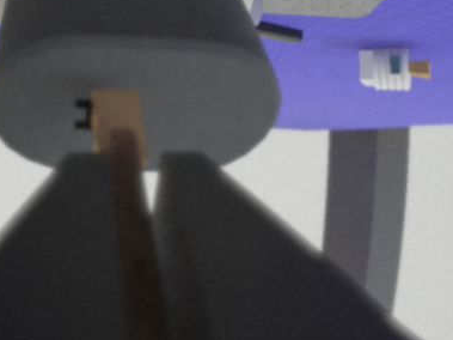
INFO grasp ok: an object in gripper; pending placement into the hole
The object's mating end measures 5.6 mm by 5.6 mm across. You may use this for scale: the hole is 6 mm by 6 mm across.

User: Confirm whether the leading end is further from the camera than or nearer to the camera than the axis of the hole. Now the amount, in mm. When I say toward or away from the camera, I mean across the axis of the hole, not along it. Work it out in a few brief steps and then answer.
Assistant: Leading end at (114,102), hole at (96,115)
Gap along the axis ≈ 2.4 mm
Pushed straight in, it lands at (113,90)
Its miss has a component of 24.1 px nearer to the camera
Scale that way ≈ 5.49 px/mm
Offset = 24.1 / 5.49 = 4.4 mm
Answer: Nearer, 4.4 mm
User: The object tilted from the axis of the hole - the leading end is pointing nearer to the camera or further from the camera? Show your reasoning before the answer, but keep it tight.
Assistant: If it were straight, the object would be seen about 42° from end-on
It's seen about 51° from end-on
Its tail end leans 51 - 42 = 9° further from the camera, so its leading end points nearer to the camera
Answer: Nearer
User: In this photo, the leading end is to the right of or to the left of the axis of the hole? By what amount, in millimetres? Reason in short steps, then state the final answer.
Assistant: Leading end at (114,102), hole at (96,115)
Gap along the axis ≈ 2.4 mm
Pushed straight in, it lands at (113,90)
Its miss has a component of 18.7 px to the right
Scale that way ≈ 7.45 px/mm
Offset = 18.7 / 7.45 = 2.5 mm
Answer: Right, 2.5 mm
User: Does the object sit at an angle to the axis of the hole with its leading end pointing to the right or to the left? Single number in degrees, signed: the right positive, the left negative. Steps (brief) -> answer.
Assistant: Leading end at (114,102)
20 mm back along its center line: (129,248)
If it were straight, that would be at (122,234)
The difference has a component of 6.2 px to the right
At about 9.46 px/mm, that's 6.2 / 9.46 = 0.7 mm
Its tail end leans asin(0.7 / 20) = 2° that way, so its leading end points to the left
Answer: -2
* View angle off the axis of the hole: 44°
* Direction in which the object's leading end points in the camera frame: [-0.07, -0.88, 0.46]
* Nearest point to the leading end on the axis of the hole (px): (96,127)
